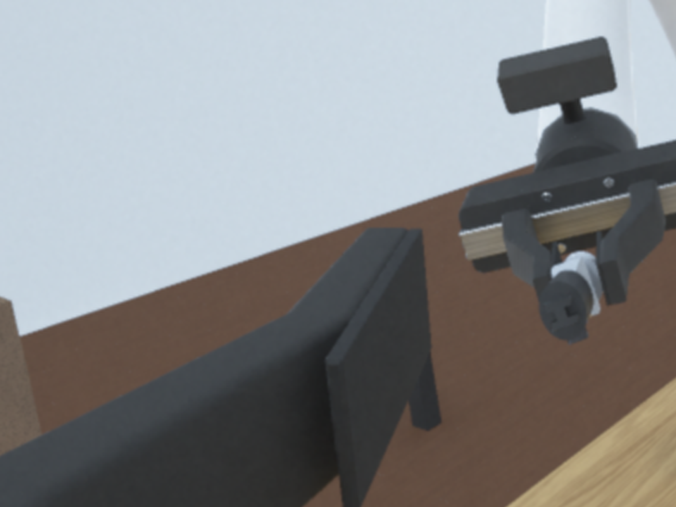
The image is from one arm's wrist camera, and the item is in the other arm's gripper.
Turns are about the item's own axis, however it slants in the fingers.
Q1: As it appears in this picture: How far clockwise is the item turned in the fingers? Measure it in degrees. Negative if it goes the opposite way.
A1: -6
